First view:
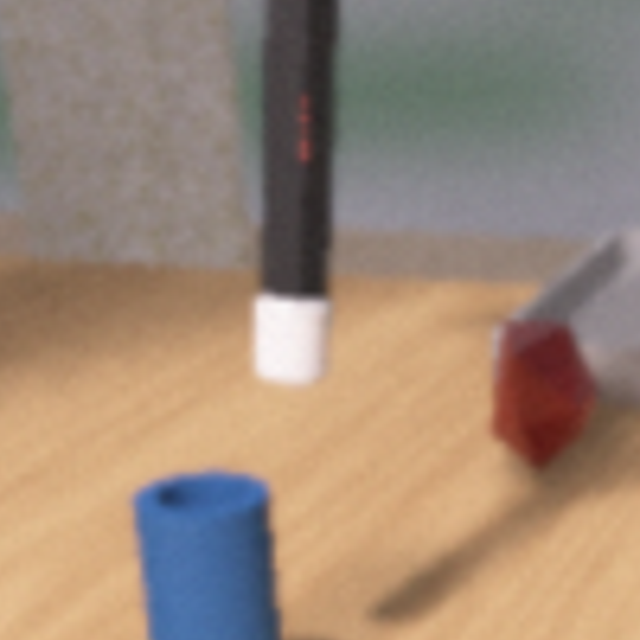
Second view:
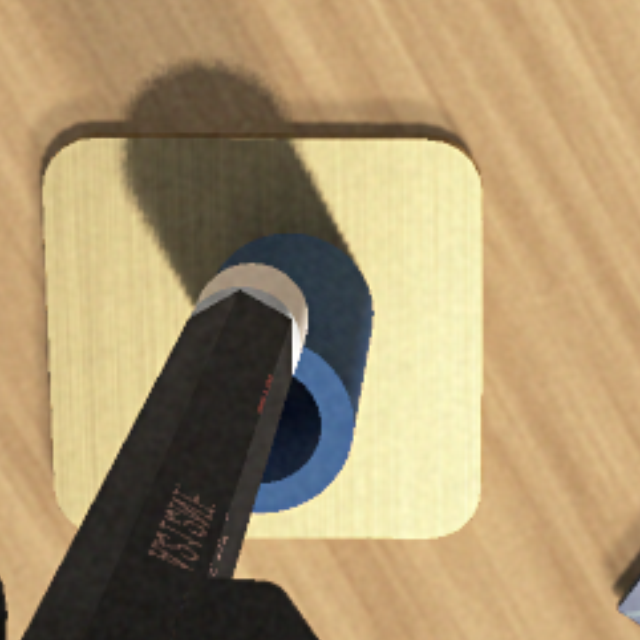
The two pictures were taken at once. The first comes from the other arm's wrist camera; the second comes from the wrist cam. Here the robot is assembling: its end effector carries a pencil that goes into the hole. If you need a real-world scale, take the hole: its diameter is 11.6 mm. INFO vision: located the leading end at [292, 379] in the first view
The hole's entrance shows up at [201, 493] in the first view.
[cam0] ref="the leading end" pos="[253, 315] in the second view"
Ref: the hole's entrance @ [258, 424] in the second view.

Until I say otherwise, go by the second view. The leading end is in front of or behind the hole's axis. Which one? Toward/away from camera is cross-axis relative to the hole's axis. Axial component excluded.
in front
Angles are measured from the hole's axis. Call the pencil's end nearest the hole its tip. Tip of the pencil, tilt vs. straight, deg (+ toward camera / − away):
-6°
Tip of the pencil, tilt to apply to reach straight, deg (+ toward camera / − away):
6°
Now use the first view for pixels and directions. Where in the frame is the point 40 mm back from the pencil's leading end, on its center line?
[300, 49]
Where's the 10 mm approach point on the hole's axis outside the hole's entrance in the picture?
[193, 417]
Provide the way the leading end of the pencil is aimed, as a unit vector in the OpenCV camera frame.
[-0.07, 0.91, 0.41]
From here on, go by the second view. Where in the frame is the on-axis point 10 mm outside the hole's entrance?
[245, 469]
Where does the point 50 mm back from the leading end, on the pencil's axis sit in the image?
[176, 505]
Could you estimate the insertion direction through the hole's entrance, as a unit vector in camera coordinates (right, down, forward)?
[-0.01, -0.22, 0.98]
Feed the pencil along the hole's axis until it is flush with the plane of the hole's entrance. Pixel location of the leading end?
[268, 270]
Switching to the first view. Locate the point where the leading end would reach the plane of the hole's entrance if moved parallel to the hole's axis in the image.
[299, 468]
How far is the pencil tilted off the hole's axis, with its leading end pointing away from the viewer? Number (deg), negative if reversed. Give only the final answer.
-3
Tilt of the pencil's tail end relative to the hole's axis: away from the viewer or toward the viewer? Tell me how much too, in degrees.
away, 3 deg
